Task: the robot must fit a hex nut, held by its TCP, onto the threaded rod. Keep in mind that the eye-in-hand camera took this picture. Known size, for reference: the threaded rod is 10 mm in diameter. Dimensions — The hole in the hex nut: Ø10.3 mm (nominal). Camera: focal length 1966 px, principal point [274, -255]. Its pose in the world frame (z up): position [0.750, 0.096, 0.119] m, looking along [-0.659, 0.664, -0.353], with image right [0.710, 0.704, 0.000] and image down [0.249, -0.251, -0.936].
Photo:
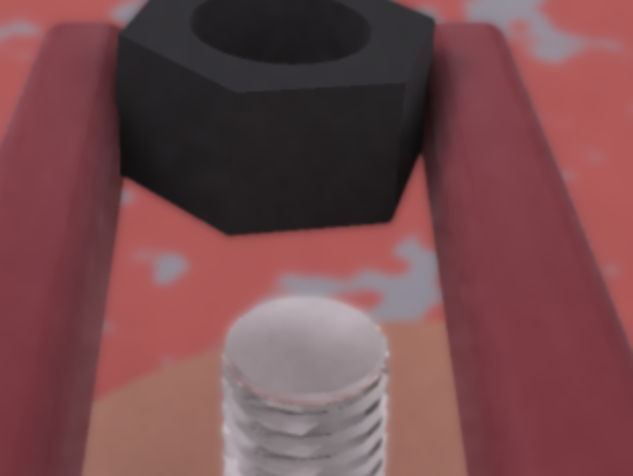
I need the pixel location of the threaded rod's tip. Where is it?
[305, 342]
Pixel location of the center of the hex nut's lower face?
[270, 163]
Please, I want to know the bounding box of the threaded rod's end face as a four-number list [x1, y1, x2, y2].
[224, 293, 387, 396]
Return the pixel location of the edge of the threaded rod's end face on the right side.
[387, 343]
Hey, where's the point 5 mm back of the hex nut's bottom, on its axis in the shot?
[276, 82]
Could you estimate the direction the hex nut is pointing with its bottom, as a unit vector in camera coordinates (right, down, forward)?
[-0.07, 0.96, 0.26]
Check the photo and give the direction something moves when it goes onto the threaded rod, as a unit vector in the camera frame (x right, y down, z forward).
[0.00, 0.94, 0.35]
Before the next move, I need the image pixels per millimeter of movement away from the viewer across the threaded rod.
10.9
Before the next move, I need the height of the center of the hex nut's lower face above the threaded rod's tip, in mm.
11.3
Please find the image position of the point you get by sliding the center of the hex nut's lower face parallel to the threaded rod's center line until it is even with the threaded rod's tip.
[270, 327]
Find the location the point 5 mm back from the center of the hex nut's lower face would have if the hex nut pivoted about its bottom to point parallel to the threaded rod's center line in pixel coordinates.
[270, 86]
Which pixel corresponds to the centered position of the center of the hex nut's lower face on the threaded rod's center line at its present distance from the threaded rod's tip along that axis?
[306, 176]
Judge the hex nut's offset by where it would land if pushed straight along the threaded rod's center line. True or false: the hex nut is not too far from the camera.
False
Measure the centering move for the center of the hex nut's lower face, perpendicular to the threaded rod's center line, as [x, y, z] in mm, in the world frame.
[2.4, 0.4, 0.0]
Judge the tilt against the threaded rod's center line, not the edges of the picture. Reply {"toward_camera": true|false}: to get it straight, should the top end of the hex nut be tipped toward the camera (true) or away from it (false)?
{"toward_camera": true}
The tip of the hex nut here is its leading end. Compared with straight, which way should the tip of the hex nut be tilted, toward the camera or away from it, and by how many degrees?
Away from the camera, 5.3°
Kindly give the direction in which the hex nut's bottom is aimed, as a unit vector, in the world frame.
[0.02, -0.11, -0.99]
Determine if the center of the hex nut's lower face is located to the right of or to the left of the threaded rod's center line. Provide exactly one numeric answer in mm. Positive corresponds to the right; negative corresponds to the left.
-2.0
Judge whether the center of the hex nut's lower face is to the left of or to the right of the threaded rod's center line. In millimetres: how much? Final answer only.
2.0 mm left
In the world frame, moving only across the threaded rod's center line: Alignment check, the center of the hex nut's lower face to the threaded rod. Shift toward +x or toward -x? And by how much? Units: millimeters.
2.4 mm +x
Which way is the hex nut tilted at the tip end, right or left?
Left
